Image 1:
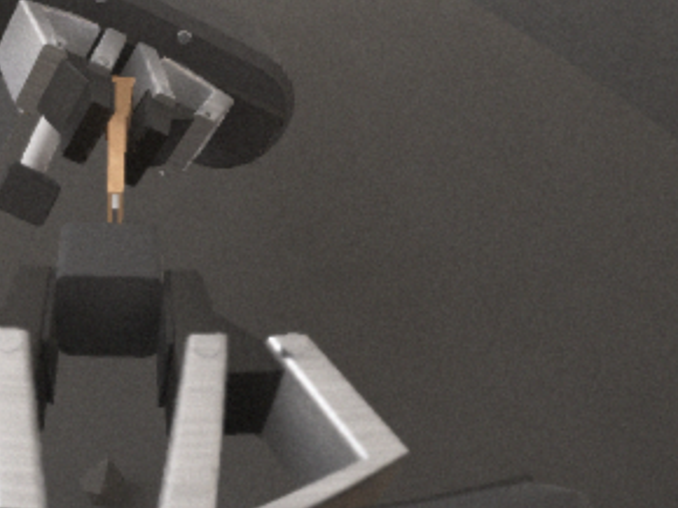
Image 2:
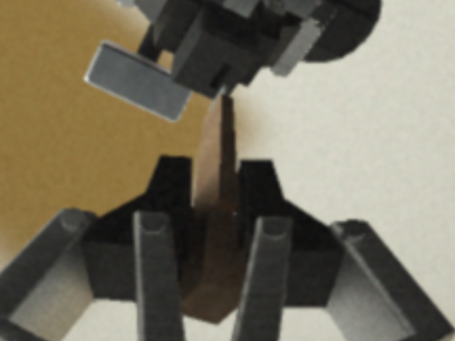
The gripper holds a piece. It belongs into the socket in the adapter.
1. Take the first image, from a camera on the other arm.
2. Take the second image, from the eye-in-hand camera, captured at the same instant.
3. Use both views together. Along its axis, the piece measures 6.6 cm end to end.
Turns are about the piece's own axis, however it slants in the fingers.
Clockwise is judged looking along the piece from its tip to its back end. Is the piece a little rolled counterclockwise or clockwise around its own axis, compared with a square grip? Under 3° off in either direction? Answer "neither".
counterclockwise
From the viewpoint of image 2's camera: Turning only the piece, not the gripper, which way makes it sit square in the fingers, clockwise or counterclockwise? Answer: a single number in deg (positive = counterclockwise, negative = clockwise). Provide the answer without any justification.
26
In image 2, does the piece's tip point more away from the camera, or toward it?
away
